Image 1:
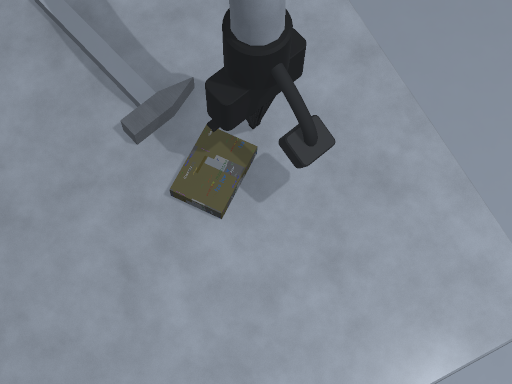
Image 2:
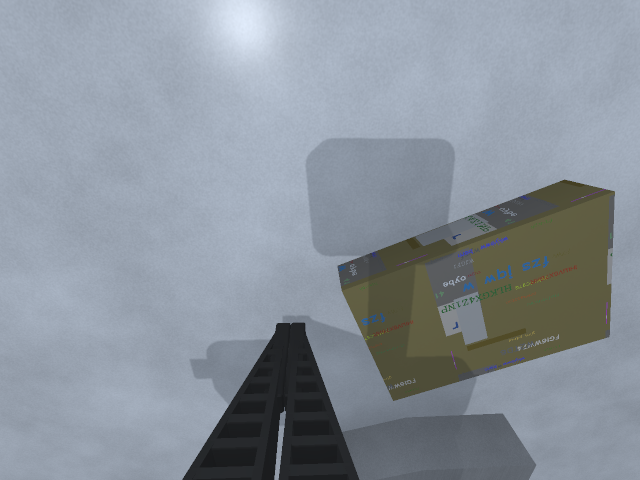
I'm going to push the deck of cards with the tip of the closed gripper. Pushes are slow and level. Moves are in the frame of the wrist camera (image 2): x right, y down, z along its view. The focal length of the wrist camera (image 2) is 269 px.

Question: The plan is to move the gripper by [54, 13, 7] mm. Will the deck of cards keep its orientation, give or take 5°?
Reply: No
